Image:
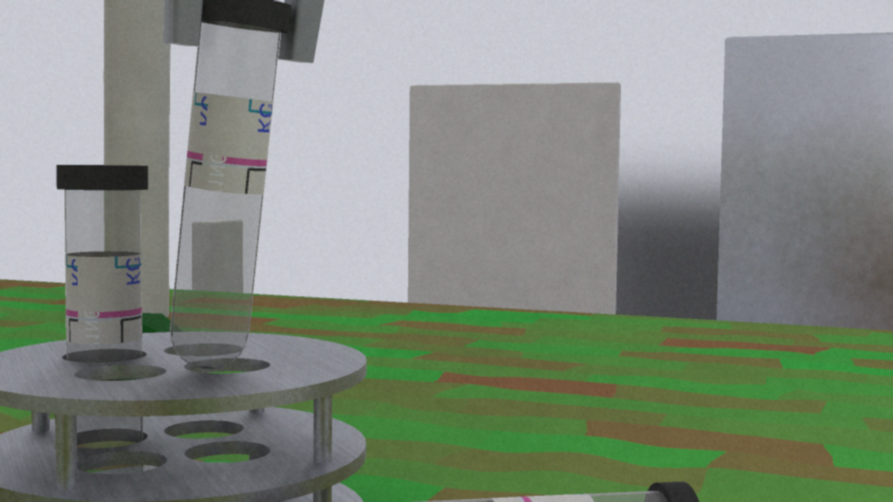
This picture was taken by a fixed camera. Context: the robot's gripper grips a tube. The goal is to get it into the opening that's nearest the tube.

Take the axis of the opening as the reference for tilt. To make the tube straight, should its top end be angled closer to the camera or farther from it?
It should be angled farther from the camera.
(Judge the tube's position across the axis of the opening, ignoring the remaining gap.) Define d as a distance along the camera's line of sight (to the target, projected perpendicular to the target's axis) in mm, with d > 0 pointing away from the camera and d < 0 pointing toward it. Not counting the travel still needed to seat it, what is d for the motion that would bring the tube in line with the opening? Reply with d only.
5.1
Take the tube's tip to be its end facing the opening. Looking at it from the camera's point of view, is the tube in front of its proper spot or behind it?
front
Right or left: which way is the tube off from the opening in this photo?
It's off to the left.
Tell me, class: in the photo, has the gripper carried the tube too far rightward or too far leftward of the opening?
It has carried it too far leftward.
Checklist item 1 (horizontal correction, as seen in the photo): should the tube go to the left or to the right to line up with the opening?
Right
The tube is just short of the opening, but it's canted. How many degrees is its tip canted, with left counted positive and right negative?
+6°
